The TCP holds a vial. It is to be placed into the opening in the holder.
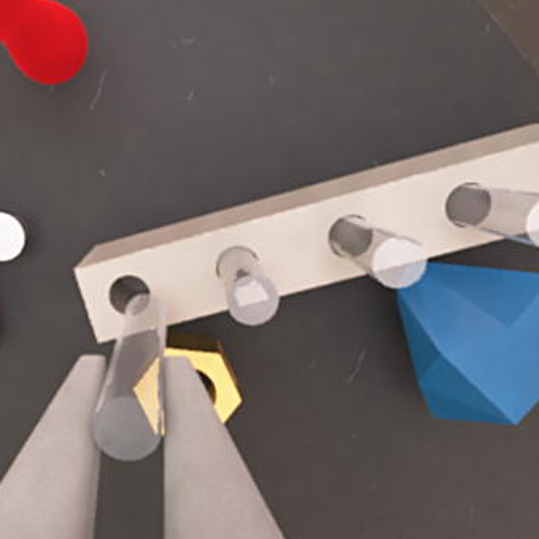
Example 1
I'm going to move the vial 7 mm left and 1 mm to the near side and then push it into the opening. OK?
Yes. It's already straight, so go ahead.

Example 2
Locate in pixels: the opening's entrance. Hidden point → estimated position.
x=129, y=295

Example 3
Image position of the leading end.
x=146, y=312

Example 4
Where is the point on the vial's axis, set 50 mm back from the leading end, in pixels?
x=135, y=378

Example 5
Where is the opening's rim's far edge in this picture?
x=123, y=314

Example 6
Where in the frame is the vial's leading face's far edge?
x=140, y=329

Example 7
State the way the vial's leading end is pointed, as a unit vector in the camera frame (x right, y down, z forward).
[0.02, -0.20, 0.98]

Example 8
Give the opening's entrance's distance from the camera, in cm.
17.9 cm

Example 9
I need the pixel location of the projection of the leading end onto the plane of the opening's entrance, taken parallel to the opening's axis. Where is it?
x=147, y=305
